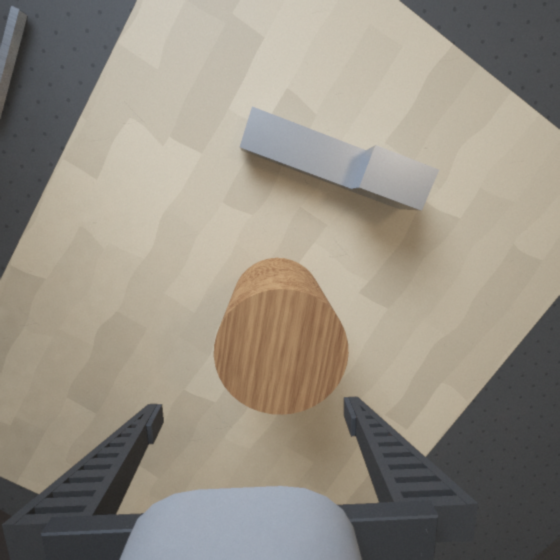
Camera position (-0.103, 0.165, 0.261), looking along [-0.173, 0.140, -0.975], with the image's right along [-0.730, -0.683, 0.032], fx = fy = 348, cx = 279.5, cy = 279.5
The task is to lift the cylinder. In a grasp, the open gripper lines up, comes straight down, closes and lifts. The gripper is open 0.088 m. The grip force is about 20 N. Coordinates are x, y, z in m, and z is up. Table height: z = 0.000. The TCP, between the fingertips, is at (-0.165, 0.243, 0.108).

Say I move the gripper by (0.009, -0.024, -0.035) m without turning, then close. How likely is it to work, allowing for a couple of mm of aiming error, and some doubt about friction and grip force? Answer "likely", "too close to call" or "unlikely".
likely

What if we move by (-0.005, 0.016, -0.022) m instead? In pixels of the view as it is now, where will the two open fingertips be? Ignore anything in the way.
(163, 414) and (321, 408)

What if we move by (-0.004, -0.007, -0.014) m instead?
(186, 392) and (351, 386)

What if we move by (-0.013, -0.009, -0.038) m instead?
(208, 377) and (354, 372)

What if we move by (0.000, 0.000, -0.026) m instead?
(177, 384) and (333, 379)

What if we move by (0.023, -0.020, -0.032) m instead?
(170, 331) and (327, 326)

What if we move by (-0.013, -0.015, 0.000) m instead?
(204, 407) and (383, 401)

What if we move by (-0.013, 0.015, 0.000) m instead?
(164, 448) and (339, 441)

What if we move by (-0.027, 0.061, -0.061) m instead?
(163, 442) and (290, 437)
